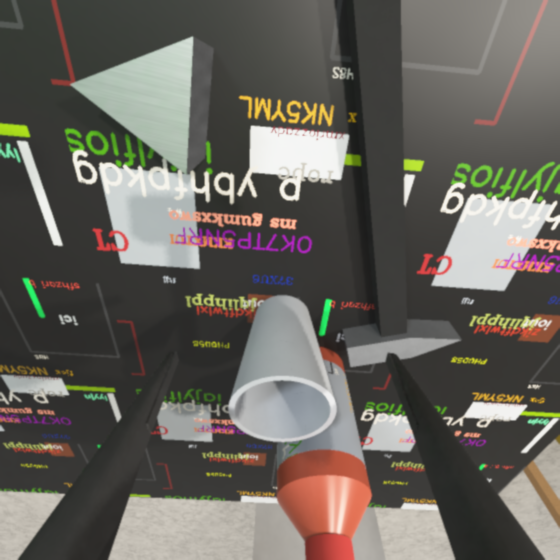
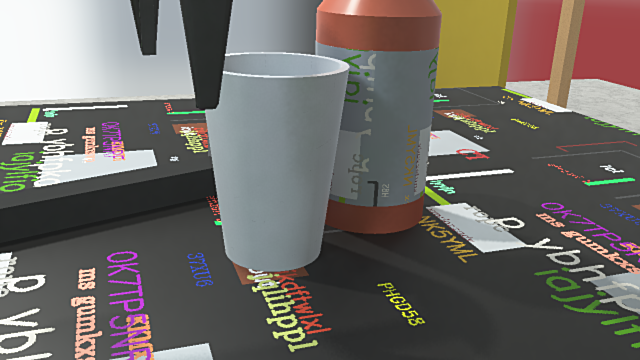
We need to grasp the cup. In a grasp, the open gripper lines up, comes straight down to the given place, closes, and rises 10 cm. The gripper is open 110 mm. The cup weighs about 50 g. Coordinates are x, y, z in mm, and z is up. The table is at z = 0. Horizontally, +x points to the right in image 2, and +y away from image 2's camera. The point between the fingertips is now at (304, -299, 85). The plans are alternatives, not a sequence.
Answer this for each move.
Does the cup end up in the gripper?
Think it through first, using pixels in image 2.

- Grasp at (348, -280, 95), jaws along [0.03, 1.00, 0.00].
Open fingertips: (270, 70) and (292, 32)
Their height above the table: 95 mm
Way in: clear.
Between the pads: nothing. They close 7 mm short of it.
Answer: No

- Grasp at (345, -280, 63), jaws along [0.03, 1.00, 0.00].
Open fingertips: (262, 157) and (286, 93)
Their height above the table: 63 mm
Way in: clear.
The fingers overlap it by 25 mm from their tips.
Width at the pads: 63 mm
Once gripped, the pads press on it head-on.
Weight: about 50 g
Center of mass: (273, 164), 2 mm horizontally from the middle of where it's gripped
The pads can hold that.
Answer: Yes
